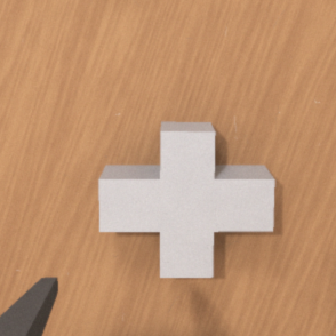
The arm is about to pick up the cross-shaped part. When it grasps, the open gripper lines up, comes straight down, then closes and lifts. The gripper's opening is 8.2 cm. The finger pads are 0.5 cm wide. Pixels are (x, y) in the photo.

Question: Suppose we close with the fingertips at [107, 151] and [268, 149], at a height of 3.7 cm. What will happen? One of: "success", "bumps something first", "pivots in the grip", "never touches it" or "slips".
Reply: never touches it
